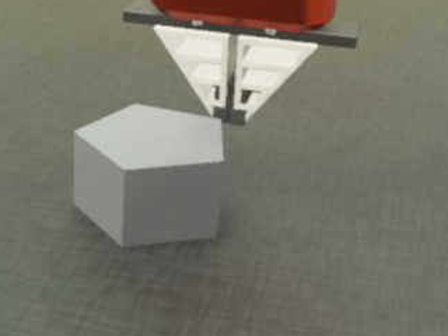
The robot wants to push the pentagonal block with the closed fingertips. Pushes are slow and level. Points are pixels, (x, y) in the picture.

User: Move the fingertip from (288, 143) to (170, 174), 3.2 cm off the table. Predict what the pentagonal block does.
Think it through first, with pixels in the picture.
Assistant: In the picture, it goes mostly left.
The center of mass is at (153, 172). Projected to the push's height, it's at (154, 149).
The push's line passes below the center of mass.
Pushing left, below the center of mass, turns it clockwise.
Answer: It slides, and turns clockwise by about 35° (seen from above).
